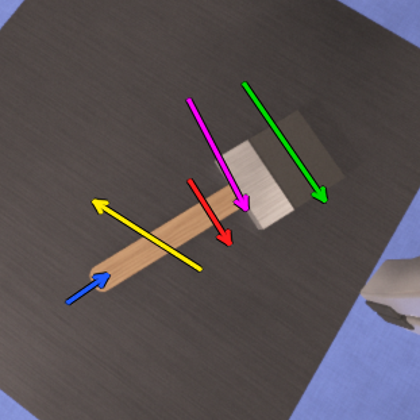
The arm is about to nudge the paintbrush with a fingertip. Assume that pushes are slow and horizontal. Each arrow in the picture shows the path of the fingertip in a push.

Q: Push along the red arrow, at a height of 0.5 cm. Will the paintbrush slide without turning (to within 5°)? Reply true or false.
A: false
